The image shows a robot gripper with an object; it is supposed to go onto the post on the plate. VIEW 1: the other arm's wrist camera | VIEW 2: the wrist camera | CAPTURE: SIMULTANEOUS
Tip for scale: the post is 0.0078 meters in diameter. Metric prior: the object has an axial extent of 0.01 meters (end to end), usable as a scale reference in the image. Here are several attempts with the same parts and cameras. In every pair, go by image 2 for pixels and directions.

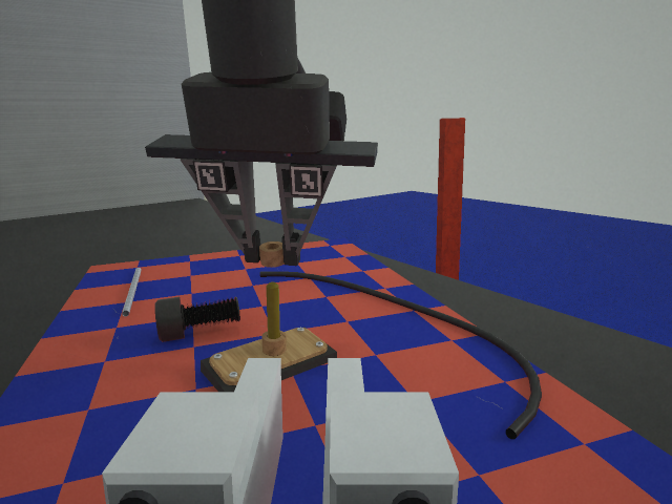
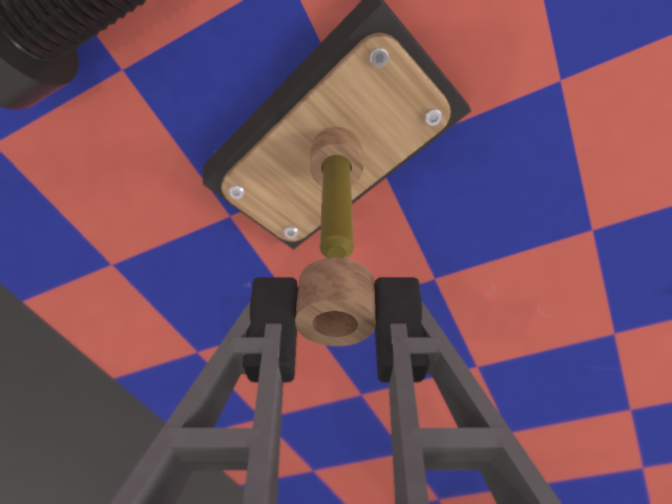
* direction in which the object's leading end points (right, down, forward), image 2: [0.03, -0.73, 0.68]

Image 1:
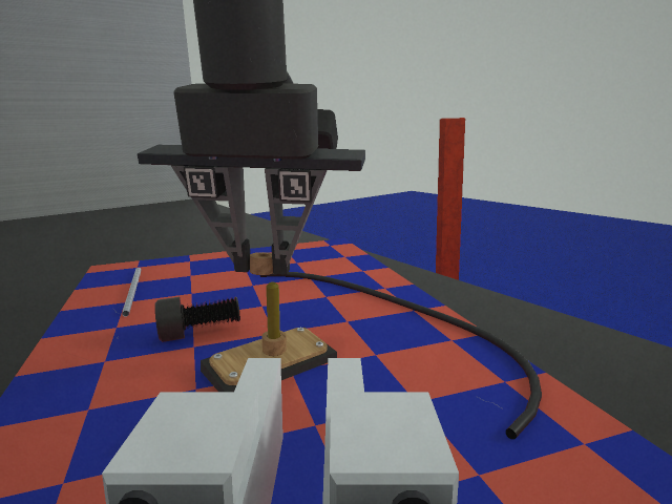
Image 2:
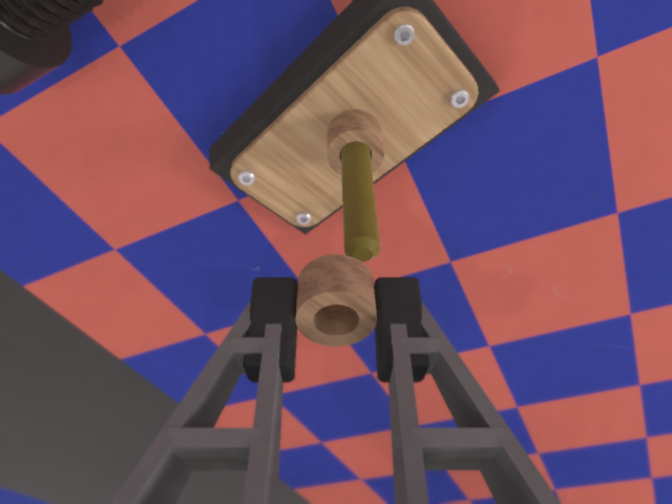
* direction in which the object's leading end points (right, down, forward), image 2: [-0.01, -0.65, 0.76]
